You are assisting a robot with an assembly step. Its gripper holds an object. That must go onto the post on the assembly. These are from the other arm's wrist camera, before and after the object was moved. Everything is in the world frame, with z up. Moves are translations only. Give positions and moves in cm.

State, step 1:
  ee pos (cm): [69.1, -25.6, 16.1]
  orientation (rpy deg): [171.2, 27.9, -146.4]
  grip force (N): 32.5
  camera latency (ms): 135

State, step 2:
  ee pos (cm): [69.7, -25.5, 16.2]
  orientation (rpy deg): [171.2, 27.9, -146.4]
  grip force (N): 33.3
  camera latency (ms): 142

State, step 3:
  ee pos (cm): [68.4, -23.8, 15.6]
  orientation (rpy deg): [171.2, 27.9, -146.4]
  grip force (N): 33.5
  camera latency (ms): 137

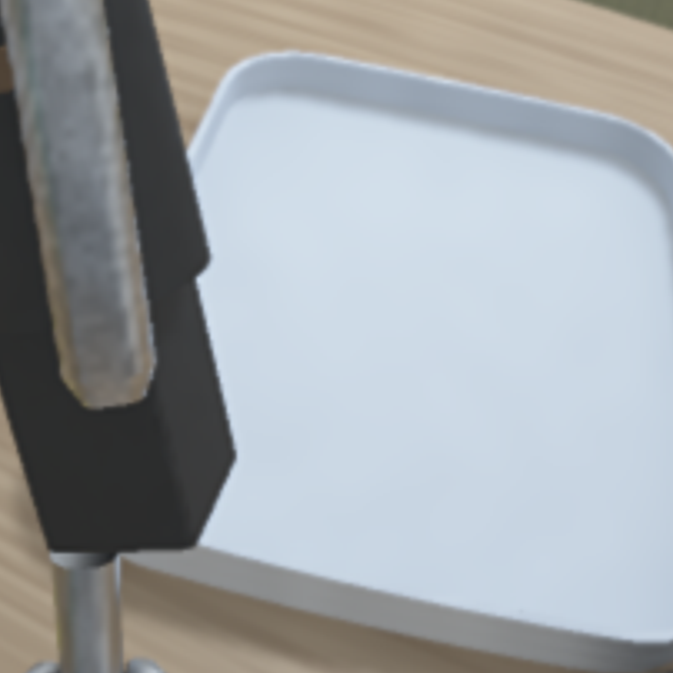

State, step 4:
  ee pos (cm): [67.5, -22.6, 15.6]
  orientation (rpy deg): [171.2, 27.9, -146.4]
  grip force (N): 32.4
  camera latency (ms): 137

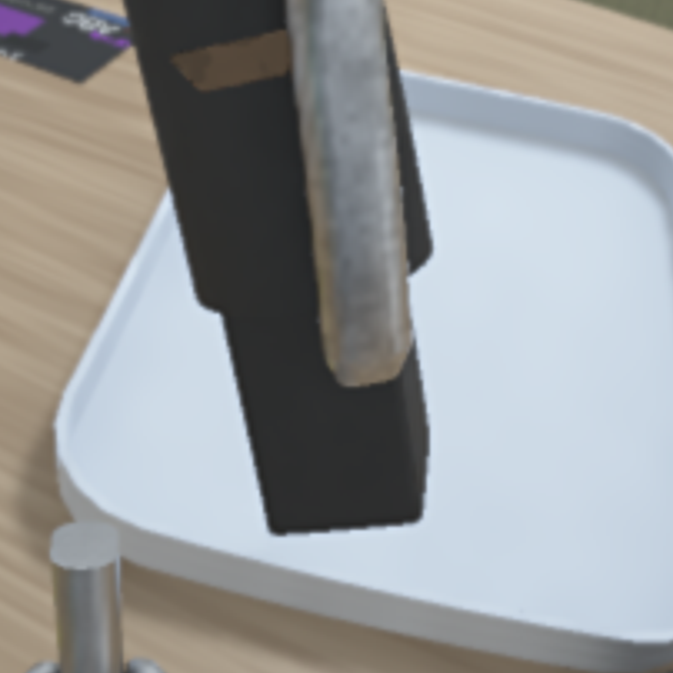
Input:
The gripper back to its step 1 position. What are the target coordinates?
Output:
[69.1, -25.6, 16.1]
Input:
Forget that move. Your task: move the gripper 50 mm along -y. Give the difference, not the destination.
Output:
[0.0, -5.0, 0.0]
